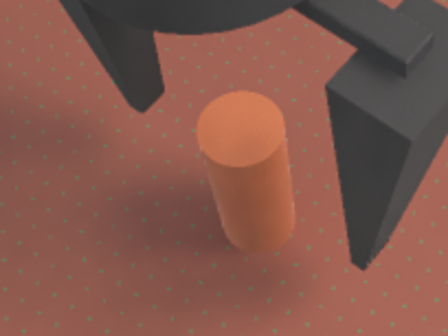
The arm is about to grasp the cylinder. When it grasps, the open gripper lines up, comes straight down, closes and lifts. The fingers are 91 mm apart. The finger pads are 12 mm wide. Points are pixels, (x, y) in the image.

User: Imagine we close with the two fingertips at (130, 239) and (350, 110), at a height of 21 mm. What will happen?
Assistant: It's held firmly, and lifts cleanly.
